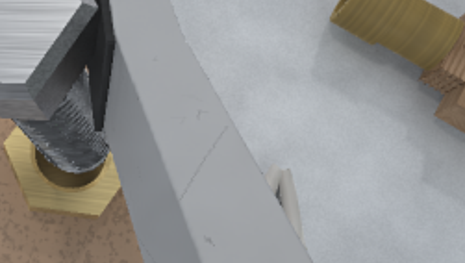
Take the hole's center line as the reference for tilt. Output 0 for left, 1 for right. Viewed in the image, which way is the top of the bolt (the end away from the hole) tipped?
0

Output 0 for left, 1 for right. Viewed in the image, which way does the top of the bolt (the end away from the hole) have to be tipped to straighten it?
1
